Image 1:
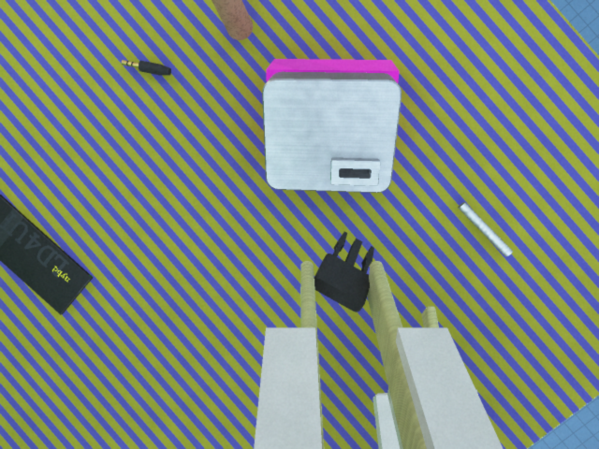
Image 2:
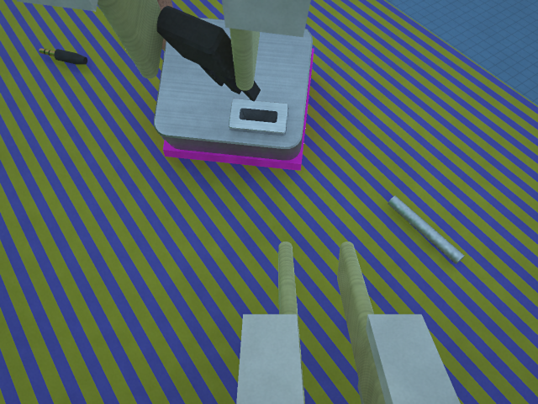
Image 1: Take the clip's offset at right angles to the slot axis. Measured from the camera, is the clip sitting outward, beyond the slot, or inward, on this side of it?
Outward
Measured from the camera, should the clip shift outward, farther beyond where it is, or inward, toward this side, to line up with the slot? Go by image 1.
Inward
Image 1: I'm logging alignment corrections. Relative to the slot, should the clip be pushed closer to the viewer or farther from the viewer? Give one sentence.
It should be pushed closer to the viewer.
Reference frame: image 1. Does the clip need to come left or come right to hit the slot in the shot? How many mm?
Right, 3 mm
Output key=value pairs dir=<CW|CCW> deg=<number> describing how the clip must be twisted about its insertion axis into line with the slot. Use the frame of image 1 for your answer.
dir=CCW deg=23
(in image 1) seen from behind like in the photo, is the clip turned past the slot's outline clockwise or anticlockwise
clockwise
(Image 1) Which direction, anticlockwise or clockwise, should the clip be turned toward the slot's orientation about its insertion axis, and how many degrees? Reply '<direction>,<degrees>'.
anticlockwise,23
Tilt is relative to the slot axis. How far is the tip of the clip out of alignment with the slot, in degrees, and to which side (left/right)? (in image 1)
14 degrees, right
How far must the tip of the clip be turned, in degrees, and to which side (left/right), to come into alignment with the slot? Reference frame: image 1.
14 degrees, left
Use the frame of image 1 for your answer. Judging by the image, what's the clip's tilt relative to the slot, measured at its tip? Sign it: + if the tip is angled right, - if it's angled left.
14°
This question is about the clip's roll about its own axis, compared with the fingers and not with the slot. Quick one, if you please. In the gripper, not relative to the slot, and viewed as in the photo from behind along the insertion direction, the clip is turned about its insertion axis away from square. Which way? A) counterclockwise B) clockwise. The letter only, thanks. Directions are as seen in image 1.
B
